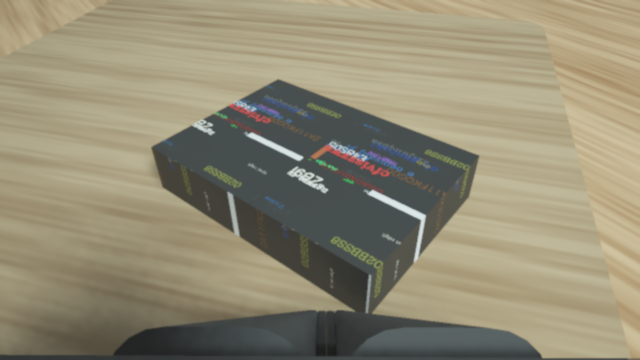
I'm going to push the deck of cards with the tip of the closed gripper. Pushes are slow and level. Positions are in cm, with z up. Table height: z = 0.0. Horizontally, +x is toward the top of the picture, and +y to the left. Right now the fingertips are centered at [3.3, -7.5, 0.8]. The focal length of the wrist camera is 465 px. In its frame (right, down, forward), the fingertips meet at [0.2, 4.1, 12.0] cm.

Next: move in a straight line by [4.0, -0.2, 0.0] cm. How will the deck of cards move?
It slides, and turns counterclockwise by about 15° (seen from above).

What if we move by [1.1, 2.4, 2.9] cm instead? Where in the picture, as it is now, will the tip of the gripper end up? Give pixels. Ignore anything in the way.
[224, 228]

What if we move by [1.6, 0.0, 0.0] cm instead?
[325, 290]

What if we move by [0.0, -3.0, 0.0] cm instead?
[442, 339]
